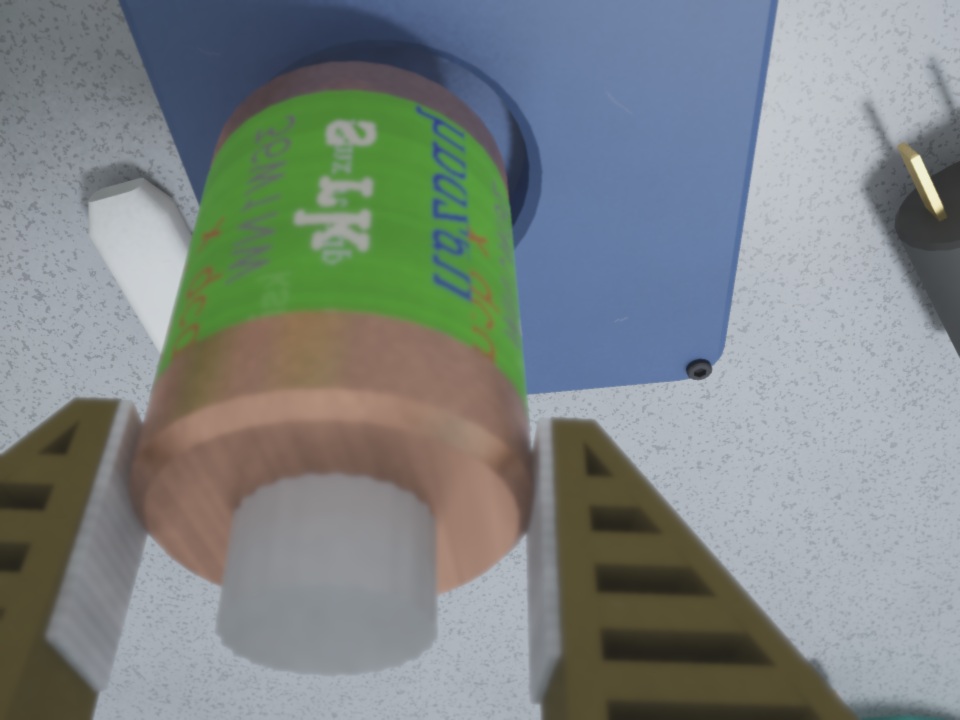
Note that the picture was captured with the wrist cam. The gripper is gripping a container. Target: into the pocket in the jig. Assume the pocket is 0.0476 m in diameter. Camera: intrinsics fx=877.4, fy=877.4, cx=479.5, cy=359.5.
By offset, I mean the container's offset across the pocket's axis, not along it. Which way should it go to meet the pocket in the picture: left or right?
Right
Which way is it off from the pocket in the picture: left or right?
Left
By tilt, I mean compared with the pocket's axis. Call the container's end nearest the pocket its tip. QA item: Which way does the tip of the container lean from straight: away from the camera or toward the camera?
The tip leans 4° toward the camera.
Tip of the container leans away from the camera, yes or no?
No
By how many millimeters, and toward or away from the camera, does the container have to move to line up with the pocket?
7.1 mm away from the camera.
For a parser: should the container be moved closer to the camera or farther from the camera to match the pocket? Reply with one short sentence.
It should be moved farther from the camera.
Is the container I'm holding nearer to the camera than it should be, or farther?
It's nearer than it should be.
